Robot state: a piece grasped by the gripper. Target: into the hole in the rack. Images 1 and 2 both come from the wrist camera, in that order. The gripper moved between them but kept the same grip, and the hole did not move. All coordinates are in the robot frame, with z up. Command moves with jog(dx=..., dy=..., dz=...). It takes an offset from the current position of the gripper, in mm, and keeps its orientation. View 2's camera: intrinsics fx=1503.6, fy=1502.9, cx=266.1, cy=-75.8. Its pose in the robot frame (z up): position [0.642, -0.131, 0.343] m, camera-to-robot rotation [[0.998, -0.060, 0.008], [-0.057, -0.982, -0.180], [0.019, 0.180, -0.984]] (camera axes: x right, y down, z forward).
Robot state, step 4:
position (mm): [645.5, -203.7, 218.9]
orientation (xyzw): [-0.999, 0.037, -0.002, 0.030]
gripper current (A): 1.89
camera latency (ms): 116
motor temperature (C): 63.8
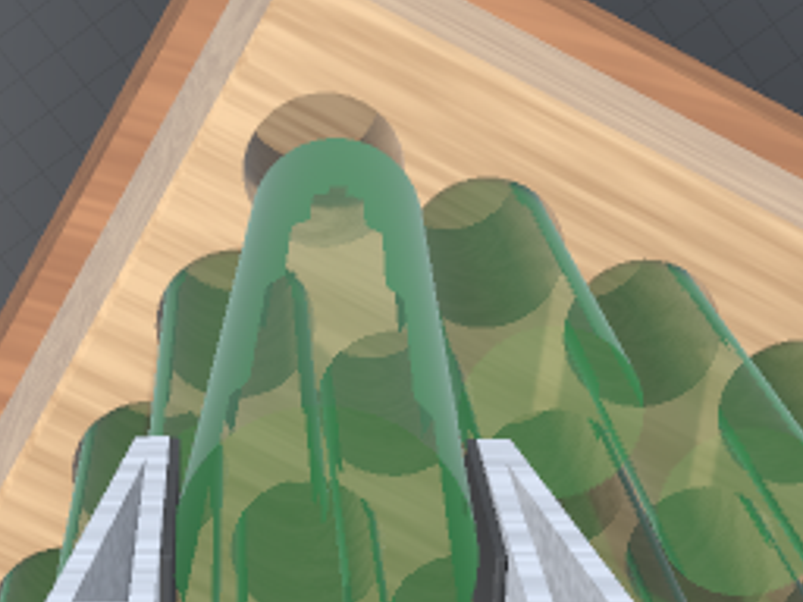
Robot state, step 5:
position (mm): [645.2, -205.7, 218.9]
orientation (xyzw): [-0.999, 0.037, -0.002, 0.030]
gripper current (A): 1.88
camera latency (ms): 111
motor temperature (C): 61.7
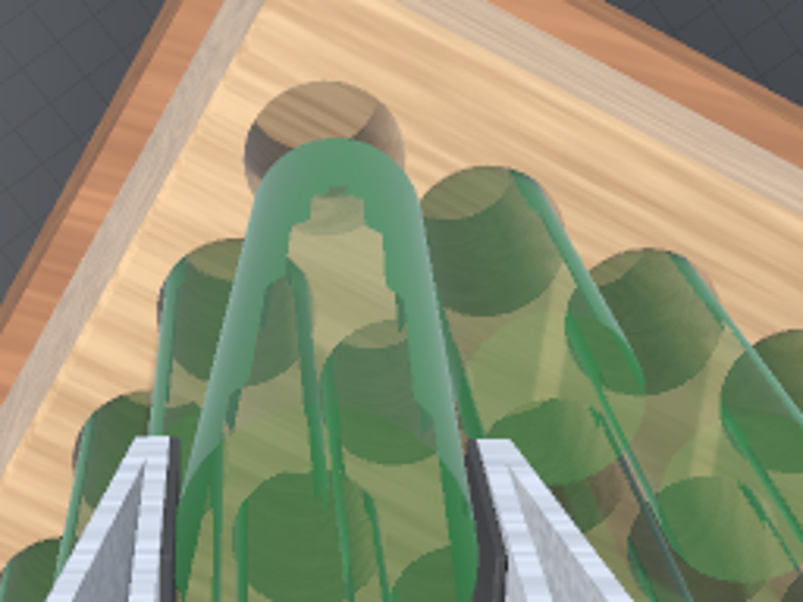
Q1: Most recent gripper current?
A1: 1.88 A
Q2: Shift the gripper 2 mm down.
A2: jog(dx=0.0, dy=0.0, dz=-2.0)
